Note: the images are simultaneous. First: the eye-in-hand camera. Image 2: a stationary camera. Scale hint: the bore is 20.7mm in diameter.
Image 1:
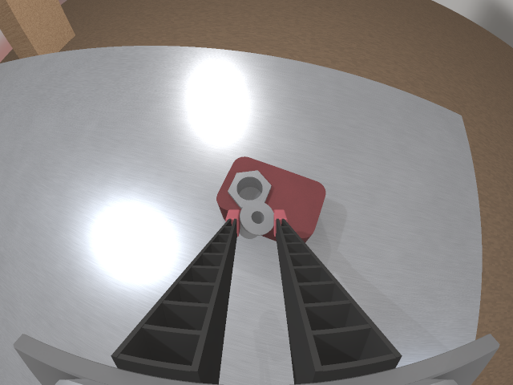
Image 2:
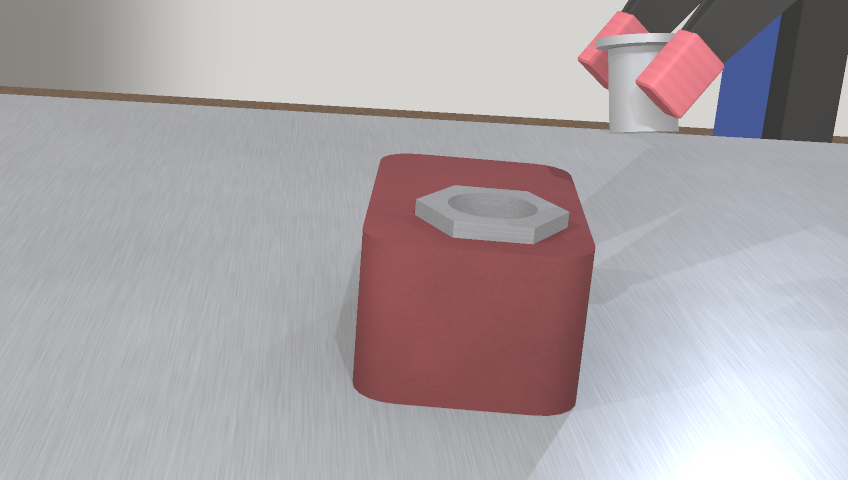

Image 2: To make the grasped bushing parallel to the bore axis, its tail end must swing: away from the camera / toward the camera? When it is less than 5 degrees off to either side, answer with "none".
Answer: Toward

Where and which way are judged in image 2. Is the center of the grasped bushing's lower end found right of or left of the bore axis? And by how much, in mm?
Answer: Right, 32.6 mm

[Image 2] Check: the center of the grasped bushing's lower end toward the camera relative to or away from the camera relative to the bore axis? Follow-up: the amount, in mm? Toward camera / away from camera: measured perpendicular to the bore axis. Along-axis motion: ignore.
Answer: Away, 18.0 mm

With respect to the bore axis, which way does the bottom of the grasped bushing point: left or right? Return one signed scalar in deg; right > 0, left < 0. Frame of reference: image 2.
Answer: 7.7
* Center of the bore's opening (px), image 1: [249, 188]
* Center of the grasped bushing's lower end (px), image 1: [249, 227]
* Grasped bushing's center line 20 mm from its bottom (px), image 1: [256, 218]
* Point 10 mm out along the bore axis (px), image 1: [249, 182]
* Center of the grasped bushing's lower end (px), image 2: [643, 132]
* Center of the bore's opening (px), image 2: [492, 205]
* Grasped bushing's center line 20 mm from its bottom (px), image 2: [642, 46]
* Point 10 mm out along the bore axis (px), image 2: [496, 163]
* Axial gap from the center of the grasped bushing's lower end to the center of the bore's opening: 16.9 mm
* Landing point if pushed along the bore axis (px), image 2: [634, 201]
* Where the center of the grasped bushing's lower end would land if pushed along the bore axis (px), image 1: [249, 233]
